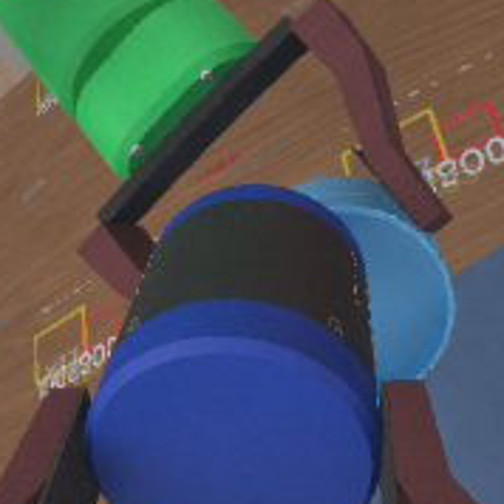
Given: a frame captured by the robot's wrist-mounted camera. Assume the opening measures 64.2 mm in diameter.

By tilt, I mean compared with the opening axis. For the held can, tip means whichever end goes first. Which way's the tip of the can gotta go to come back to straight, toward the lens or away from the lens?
Away

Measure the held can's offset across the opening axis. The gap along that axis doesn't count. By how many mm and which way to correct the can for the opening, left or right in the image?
25 mm right

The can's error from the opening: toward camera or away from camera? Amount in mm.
Toward camera, 18 mm.

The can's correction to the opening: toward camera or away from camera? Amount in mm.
Away from camera, 18 mm.

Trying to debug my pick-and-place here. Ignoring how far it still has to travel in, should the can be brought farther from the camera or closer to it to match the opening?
Farther
